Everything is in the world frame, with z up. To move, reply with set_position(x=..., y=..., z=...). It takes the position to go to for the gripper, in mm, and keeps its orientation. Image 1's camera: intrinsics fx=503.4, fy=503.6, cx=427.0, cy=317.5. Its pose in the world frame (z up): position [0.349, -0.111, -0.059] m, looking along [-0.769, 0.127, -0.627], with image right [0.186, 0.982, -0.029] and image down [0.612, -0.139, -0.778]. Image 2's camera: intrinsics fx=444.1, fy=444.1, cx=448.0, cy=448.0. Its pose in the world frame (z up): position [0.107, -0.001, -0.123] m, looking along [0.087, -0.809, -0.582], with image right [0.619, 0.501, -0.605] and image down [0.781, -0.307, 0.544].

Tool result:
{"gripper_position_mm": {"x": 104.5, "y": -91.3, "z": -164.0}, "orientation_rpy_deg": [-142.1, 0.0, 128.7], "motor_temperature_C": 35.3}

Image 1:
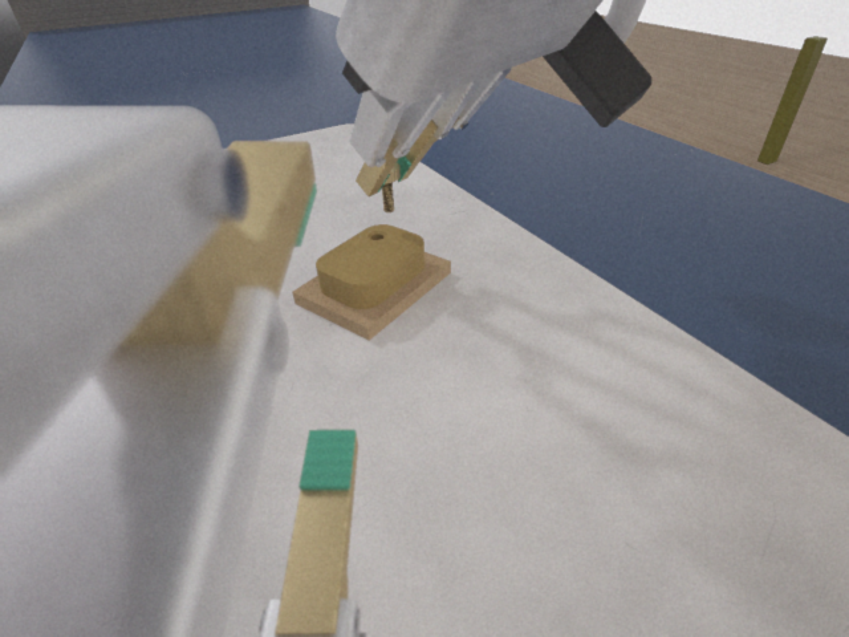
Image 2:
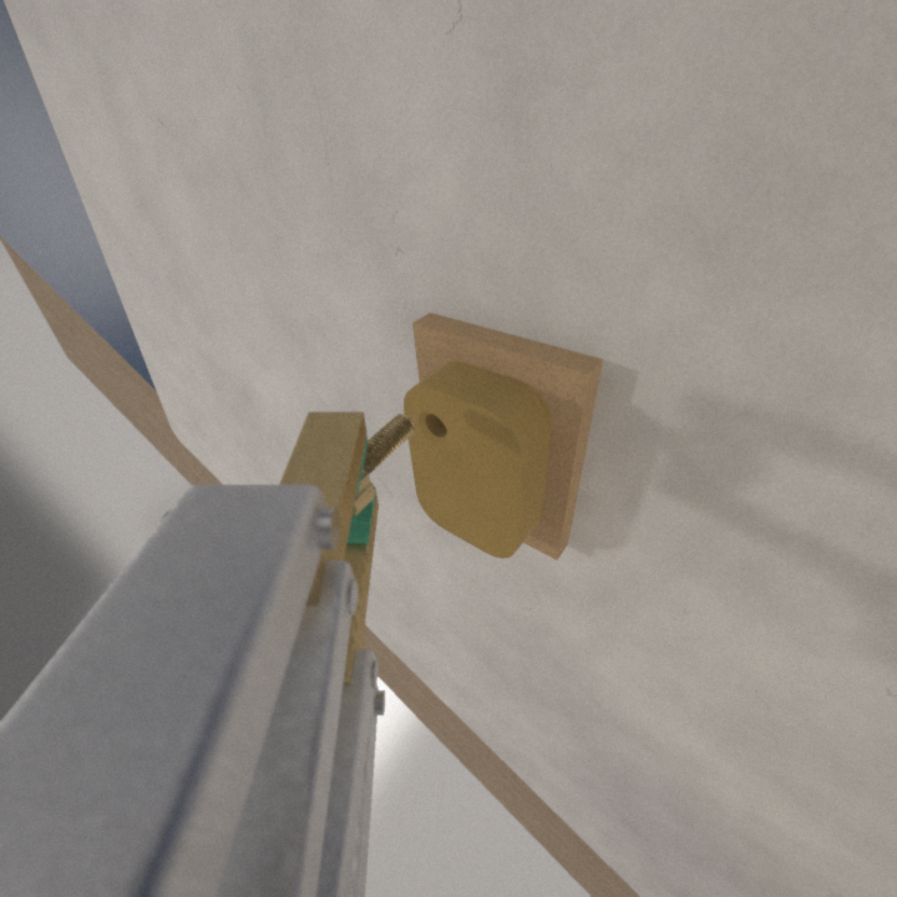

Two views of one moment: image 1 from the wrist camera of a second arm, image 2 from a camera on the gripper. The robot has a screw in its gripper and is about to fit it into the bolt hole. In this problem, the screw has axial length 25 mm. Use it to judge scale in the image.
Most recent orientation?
[-142.1, 0.0, 128.7]
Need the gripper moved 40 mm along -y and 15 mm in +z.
set_position(x=104.5, y=-131.3, z=-149.0)
